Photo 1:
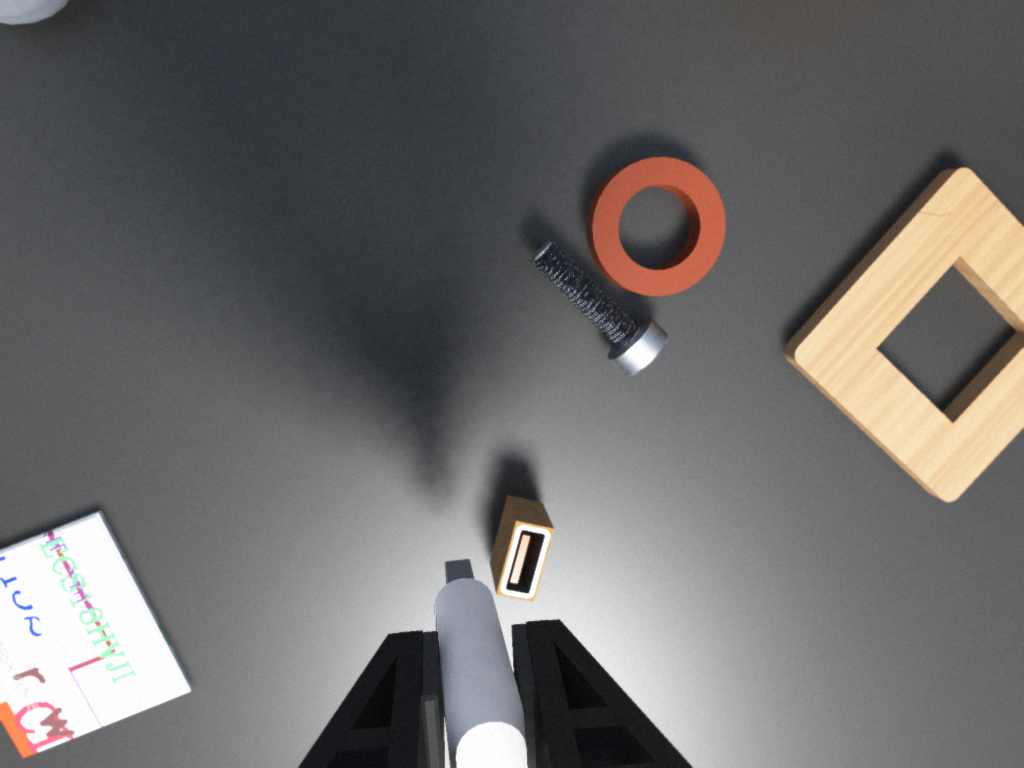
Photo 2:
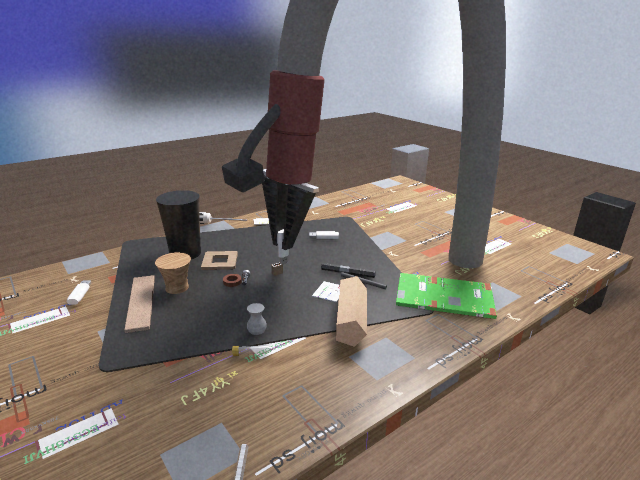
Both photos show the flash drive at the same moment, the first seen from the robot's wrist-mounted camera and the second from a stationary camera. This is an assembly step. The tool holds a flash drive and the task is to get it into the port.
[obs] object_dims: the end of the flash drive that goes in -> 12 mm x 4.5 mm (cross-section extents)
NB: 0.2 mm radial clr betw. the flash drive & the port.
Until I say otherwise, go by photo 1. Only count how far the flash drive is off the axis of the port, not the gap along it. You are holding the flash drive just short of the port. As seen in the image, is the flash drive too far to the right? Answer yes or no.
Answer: No
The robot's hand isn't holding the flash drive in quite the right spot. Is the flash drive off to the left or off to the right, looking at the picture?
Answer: It's off to the left.
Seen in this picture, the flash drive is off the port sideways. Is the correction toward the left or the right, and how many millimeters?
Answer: Toward the right, 12.8 mm
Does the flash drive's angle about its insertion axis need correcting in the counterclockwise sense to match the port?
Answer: No.
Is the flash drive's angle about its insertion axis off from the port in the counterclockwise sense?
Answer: Yes.
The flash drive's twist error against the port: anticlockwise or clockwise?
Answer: The twist error is anticlockwise.
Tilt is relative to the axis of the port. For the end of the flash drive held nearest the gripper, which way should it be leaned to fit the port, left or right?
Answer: left
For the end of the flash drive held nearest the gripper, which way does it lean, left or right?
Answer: right
